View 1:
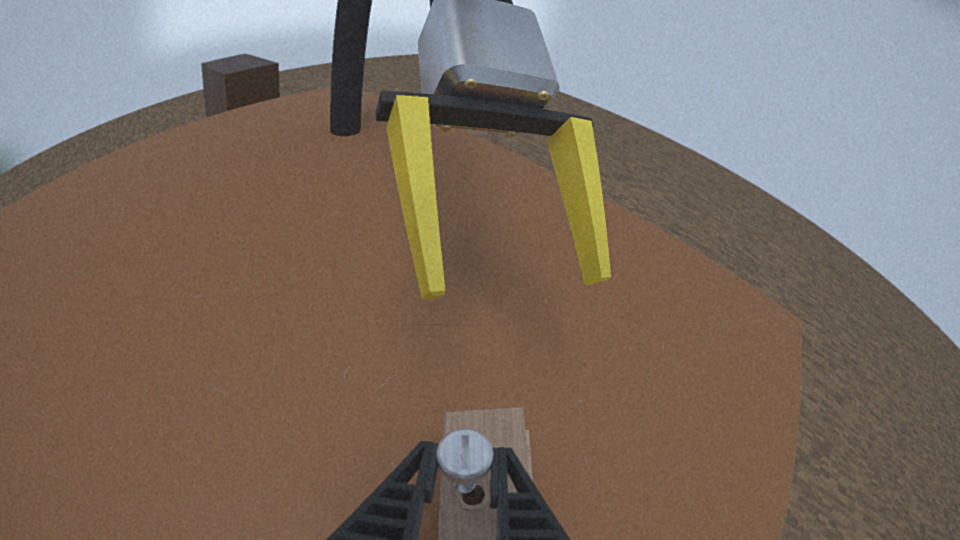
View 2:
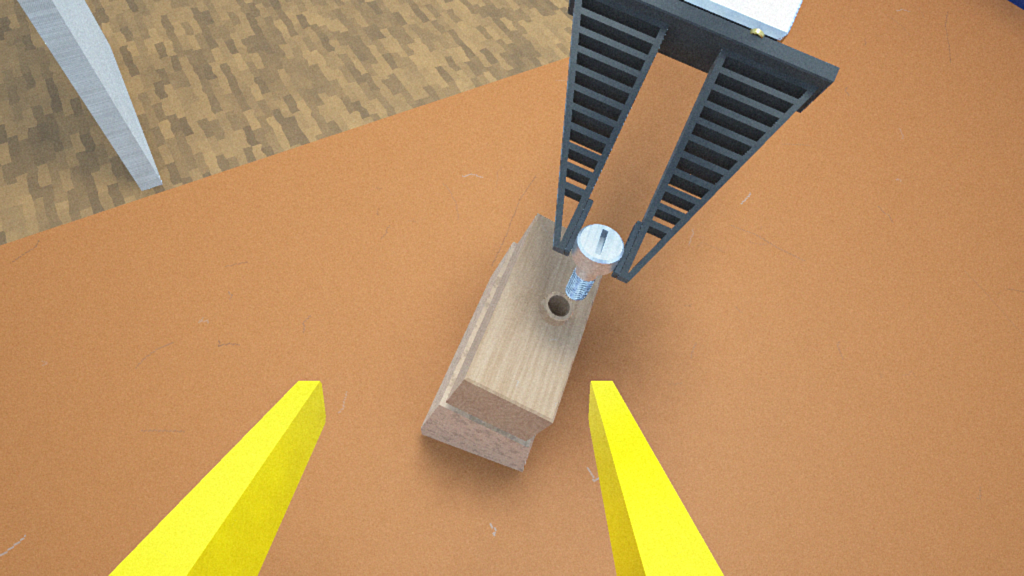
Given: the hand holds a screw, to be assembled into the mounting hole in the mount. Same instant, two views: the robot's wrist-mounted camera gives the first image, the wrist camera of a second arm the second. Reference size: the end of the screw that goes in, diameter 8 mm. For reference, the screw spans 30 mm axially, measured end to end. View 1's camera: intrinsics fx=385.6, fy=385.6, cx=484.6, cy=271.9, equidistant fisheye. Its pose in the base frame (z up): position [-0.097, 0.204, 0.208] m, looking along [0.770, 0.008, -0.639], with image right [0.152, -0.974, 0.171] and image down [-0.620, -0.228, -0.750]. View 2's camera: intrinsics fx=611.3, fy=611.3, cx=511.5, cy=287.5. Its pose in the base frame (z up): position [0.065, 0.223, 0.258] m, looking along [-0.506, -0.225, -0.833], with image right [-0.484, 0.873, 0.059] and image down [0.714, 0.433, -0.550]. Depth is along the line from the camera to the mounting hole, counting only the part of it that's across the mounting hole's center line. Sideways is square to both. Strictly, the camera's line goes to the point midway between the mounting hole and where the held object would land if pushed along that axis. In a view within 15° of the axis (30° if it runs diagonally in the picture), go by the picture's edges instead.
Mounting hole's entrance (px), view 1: (472,494)
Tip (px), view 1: (464,482)
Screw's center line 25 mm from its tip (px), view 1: (464,457)
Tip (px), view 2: (576,291)
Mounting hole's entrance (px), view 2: (559,305)
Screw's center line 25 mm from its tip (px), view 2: (597,250)
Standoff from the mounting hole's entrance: 13.7 mm
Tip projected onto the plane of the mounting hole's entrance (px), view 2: (560,307)
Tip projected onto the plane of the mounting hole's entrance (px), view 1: (470,493)
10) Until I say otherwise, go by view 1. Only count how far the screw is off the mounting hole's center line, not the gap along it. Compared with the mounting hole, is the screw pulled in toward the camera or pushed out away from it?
Pushed out
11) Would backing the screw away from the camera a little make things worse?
Yes
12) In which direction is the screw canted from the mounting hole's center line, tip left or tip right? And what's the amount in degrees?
Left, 8°
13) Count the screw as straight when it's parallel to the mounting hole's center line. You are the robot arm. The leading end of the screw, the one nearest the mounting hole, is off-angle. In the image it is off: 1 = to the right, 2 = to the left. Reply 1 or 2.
2
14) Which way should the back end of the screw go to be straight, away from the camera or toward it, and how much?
Away from the camera, 5 degrees.
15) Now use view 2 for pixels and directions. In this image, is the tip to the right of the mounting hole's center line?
Yes
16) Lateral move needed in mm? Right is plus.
-1.0 mm
